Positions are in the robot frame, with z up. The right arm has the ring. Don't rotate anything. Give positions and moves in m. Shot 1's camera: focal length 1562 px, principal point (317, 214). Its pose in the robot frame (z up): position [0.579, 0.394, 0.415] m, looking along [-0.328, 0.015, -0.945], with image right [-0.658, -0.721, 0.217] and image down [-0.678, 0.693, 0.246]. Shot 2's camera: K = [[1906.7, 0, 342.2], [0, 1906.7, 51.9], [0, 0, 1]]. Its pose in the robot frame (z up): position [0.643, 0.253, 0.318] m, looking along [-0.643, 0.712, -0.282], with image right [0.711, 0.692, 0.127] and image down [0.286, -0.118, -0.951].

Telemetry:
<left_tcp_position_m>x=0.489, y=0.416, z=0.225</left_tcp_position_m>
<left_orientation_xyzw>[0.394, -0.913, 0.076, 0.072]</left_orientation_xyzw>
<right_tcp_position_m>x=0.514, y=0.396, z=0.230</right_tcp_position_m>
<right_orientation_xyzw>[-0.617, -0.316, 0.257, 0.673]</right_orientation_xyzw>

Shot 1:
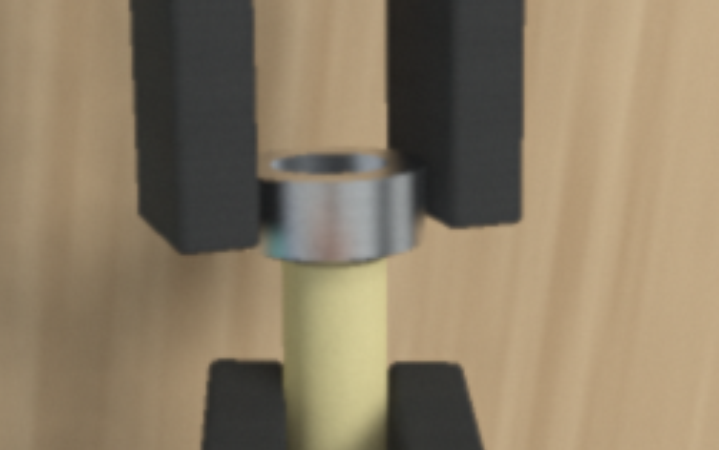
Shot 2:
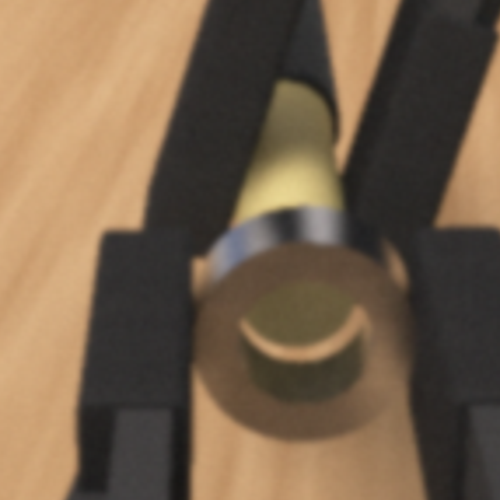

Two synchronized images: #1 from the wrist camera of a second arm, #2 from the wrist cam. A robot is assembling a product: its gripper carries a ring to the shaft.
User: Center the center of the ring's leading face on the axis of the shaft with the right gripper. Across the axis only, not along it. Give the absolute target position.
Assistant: x=0.514, y=0.396, z=0.230
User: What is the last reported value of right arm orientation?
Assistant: [-0.617, -0.316, 0.257, 0.673]
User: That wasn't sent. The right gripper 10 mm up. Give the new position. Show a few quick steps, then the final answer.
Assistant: Now at x=0.514, y=0.396, z=0.230
Move by x=0.000, y=0.000, z=0.010
x: 0.514 + 0.000 = 0.514
y: 0.396 + 0.000 = 0.396
z: 0.230 + 0.010 = 0.240
So: x=0.514, y=0.396, z=0.240
